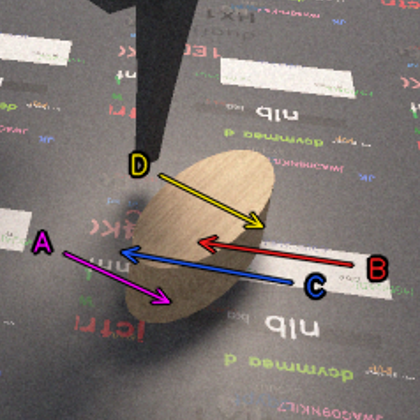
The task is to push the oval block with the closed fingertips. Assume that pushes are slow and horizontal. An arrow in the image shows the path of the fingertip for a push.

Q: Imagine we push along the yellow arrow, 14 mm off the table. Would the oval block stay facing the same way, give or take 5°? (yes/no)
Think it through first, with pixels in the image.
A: The push goes from [160, 175] to [261, 226].
In the image, it goes mostly right.
The center of mass is at [201, 231]. Projected to the push's height, it's at [201, 236].
The push's line passes above the center of mass.
Pushing right, above the center of mass, turns it clockwise.
Answer: no
